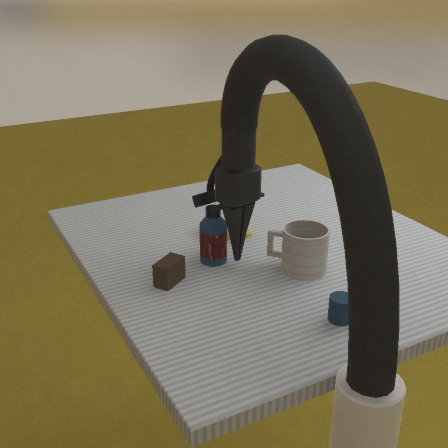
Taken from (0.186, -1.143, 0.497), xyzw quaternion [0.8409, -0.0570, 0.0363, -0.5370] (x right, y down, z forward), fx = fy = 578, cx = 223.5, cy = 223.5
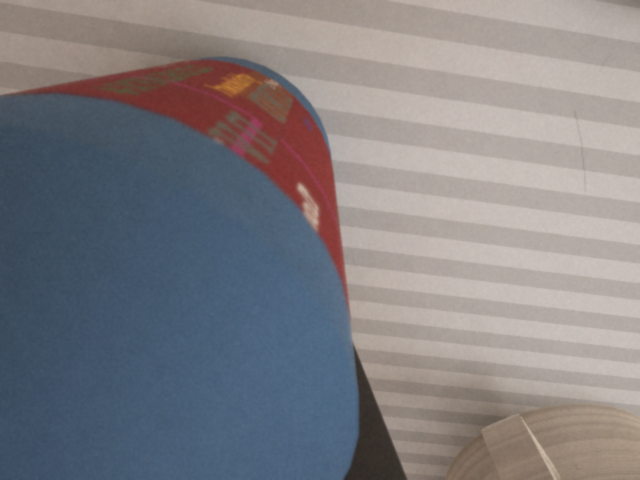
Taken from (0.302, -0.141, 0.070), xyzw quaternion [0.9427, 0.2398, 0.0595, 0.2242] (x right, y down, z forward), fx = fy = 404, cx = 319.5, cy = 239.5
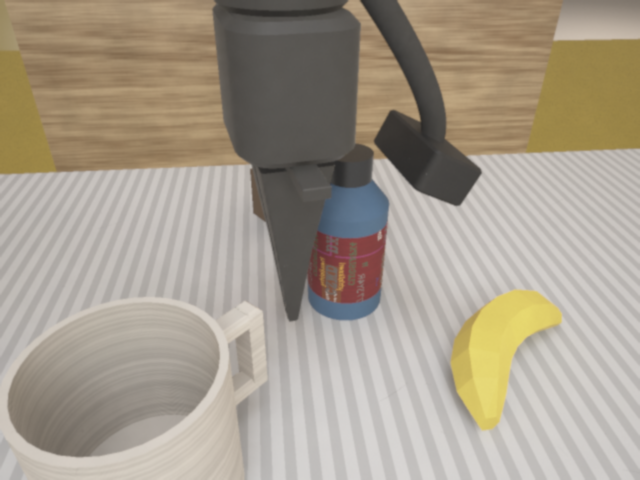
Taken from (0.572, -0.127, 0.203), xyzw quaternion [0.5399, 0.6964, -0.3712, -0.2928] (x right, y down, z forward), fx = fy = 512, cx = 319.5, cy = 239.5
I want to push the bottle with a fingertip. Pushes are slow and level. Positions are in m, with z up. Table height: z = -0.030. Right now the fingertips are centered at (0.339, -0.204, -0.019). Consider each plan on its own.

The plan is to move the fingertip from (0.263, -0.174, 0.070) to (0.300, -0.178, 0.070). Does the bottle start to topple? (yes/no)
yes

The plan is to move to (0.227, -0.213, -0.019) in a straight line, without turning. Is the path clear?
No
